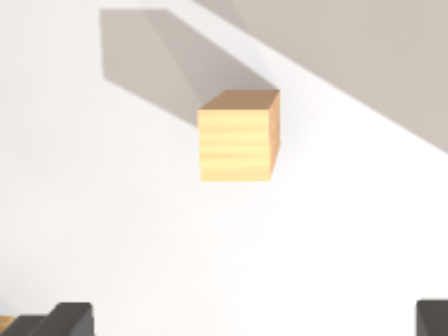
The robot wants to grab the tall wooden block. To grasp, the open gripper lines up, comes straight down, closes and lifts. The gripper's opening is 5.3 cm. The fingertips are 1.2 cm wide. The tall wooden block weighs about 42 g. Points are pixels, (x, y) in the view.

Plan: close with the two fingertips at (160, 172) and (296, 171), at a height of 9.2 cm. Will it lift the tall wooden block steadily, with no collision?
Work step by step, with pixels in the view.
Way in: clear.
The fingers overlap it by 0.3 cm from their tips.
Width at the pads: 2.6 cm
Once gripped, the pads press on it head-on.
Weight: about 42 g
Center of mass: (245, 129), 1.0 cm horizontally from the middle of where it's gripped
The pads can hold that.
Answer: Yes
